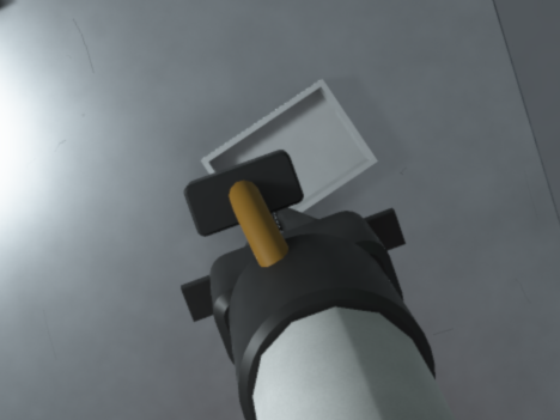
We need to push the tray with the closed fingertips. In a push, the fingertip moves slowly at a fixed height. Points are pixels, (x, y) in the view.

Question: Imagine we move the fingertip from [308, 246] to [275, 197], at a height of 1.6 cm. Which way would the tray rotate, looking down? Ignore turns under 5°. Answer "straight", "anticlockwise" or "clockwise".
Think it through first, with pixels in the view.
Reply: In the view, it goes mostly up.
The center of mass is at [287, 159].
The push's line passes left of the center of mass.
Pushing up, left of the center of mass, turns it clockwise.
Answer: clockwise
